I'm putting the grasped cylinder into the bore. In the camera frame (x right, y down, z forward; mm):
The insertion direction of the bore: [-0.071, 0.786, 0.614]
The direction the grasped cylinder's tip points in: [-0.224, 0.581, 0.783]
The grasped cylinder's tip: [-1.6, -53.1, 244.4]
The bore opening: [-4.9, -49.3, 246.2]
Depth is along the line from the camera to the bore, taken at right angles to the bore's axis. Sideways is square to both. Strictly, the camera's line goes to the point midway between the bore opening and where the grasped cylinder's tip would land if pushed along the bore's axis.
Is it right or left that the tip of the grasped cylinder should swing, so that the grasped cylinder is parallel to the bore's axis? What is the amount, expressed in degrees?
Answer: 9 deg right

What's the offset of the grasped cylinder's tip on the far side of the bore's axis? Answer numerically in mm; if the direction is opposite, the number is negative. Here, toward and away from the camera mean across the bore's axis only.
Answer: +1.0

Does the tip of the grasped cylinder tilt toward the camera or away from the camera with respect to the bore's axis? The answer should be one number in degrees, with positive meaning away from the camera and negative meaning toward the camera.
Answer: +15

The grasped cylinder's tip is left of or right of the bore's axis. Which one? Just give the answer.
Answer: right
